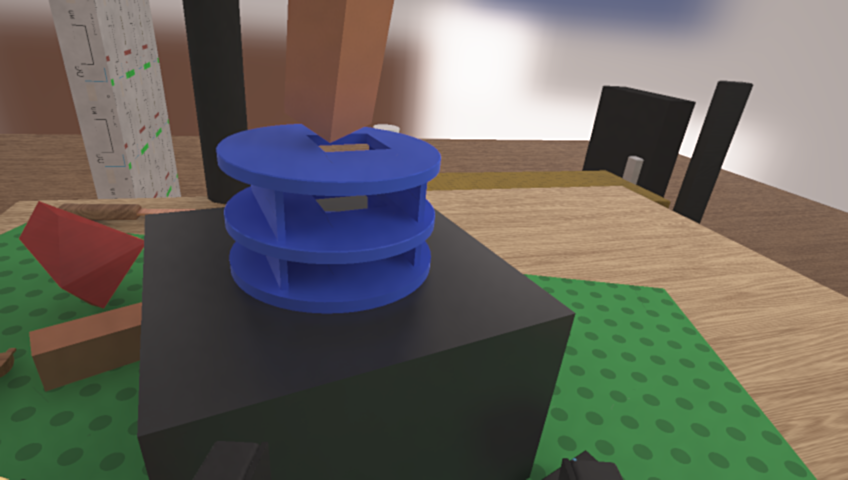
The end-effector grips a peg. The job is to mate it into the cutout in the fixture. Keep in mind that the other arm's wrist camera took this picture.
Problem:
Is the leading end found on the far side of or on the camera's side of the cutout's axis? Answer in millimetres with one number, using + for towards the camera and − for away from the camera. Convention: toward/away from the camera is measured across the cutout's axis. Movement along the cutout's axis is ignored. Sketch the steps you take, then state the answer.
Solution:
Leading end at (329, 118), cutout at (347, 141)
Gap along the axis ≈ 10.8 mm
Pushed straight in, it lands at (329, 142)
Its miss has a component of 1.6 px towards the camera
Scale that way ≈ 0.54 px/mm
Offset = 1.6 / 0.54 = 3.0 mm
=> 3.0
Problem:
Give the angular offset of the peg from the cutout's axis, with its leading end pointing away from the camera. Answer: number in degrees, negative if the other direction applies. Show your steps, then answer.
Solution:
If it were straight, the peg would be seen about 79° from end-on
It's seen about 59° from end-on
Its rear end leans 79 - 59 = 20° towards the camera, so its leading end points away from the camera
=> 20
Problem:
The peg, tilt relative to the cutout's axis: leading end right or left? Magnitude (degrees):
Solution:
left, 6°
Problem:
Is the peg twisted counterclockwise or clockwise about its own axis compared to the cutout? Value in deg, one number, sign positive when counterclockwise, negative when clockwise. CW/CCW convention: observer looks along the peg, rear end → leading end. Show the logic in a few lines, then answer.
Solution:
Across its leading end, its midline runs from (307, 104) to (351, 132)
Matched to the cutout, that would run from (320, 102) to (338, 135)
So it's rolled about 30° counterclockwise
=> 30
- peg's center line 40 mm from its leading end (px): (339, 25)
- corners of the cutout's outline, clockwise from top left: (306, 135), (366, 133), (391, 148), (325, 152)
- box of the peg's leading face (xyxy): [284, 96, 371, 142]
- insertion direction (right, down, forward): [-0.08, 0.89, 0.44]
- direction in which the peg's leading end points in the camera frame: [-0.24, 0.68, 0.69]
